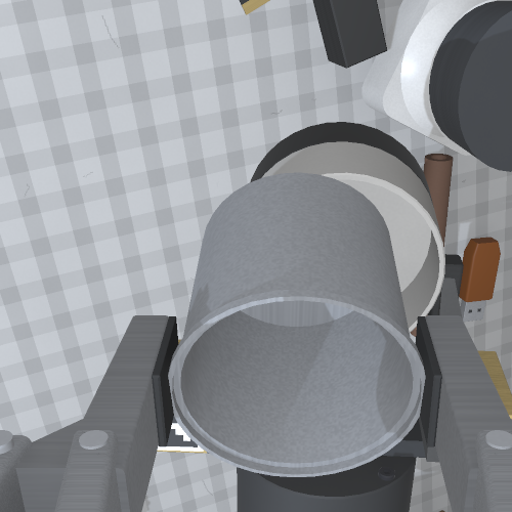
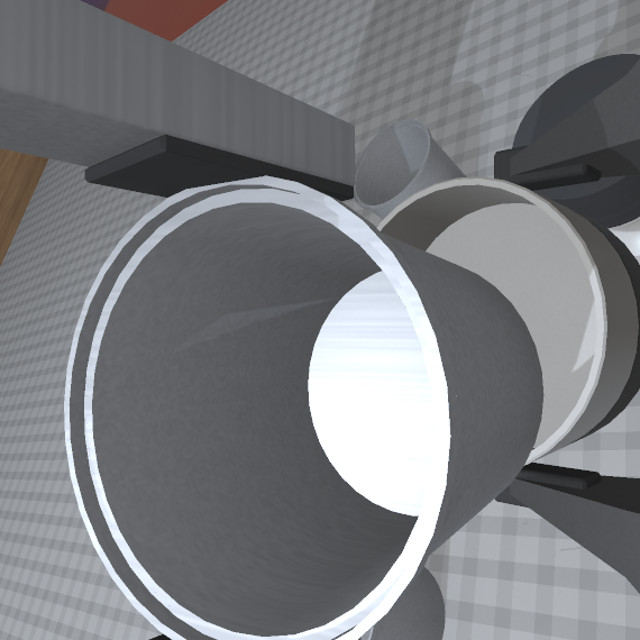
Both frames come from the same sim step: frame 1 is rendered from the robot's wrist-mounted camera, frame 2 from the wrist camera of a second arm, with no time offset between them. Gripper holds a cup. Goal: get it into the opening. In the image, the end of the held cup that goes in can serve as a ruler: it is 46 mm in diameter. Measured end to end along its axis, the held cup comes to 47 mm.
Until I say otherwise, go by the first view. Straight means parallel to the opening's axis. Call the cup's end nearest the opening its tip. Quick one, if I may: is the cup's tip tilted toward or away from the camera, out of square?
Toward

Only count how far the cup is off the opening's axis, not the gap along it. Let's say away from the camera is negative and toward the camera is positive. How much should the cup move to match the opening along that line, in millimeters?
-6.8 mm

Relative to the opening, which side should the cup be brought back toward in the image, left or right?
Right

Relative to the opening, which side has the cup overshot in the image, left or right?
Left

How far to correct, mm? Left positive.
-10.7 mm
